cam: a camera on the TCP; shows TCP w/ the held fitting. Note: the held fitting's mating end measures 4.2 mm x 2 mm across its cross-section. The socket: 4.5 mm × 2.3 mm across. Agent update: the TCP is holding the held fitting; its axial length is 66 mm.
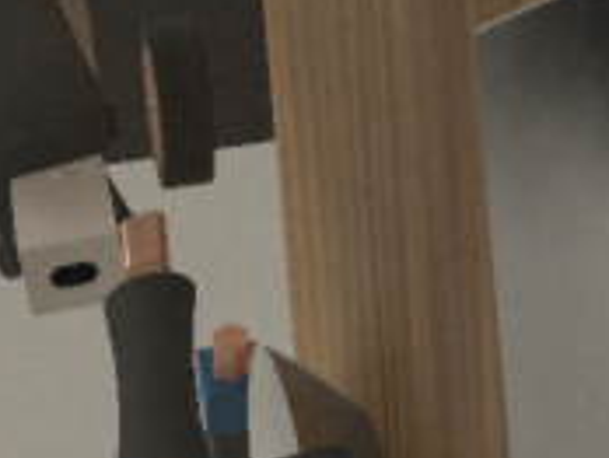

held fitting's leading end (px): (143, 222)
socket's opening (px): (74, 275)
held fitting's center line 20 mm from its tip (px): (153, 349)
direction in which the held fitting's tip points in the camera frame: [0.00, -0.66, 0.75]
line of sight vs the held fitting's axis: 30.6°
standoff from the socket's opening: 3.5 mm
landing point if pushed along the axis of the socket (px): (138, 204)

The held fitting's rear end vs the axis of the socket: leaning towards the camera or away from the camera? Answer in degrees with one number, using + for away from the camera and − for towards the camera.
1.4

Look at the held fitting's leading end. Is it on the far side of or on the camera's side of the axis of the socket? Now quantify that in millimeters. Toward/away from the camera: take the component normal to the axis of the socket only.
camera's side, 6.0 mm

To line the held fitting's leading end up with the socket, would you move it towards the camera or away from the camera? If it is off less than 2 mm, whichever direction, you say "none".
away

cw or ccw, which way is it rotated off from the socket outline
ccw

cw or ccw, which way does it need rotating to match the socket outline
cw

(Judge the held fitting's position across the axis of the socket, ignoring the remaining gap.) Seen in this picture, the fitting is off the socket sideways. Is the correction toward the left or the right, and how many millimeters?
Toward the left, 7.3 mm

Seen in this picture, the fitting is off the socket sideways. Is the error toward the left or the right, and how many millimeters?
Toward the right, 7.3 mm

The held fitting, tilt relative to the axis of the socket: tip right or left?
right
